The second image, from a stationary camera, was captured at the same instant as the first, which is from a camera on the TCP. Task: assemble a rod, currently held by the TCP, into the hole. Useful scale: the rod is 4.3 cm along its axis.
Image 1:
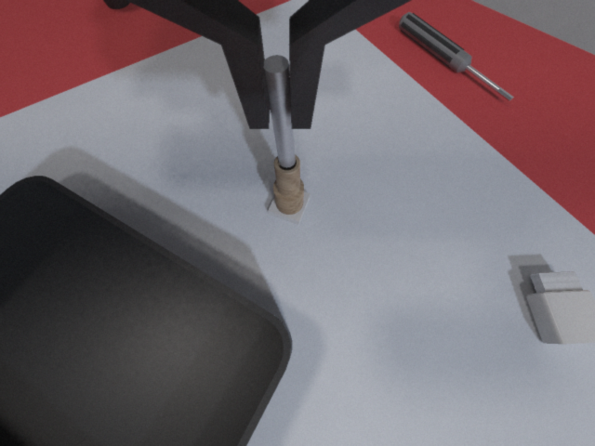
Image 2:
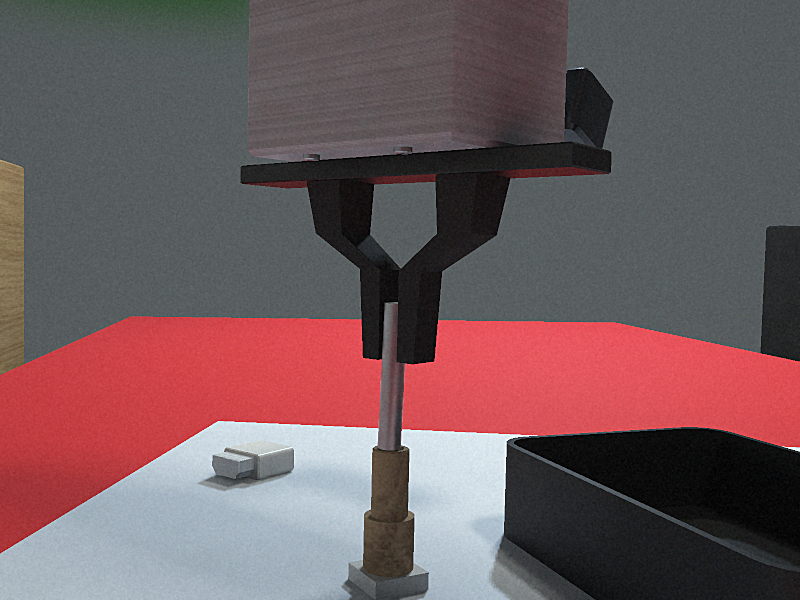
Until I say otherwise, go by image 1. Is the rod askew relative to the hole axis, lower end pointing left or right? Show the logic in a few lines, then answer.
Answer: Lower end at (287, 160)
30 mm back along its center line: (280, 102)
If it were straight, that would be at (283, 102)
The difference has a component of 3.3 px left
At about 3.23 px/mm, that's 3.3 / 3.23 = 1.0 mm
Its top leans asin(1.0 / 30) = 2° that way, so its lower end points right
So: Right
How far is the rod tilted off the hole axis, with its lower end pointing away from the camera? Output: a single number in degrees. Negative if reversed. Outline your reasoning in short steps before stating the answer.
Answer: If it were straight, the rod would be seen about 36° from end-on
It's seen about 36° from end-on
Its top leans 36 - 36 = 0°
So: 0
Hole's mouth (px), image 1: (287, 162)
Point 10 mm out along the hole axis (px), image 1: (286, 146)
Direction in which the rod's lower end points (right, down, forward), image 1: [0.03, 0.38, 0.92]
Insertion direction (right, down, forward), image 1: [0.00, 0.38, 0.92]
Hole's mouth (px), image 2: (390, 448)
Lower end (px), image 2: (389, 447)
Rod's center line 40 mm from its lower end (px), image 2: (396, 312)
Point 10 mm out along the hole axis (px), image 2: (391, 414)
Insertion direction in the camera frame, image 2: [-0.02, 1.00, 0.05]
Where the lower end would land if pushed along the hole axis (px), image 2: (389, 448)
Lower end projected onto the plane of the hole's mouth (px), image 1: (287, 160)
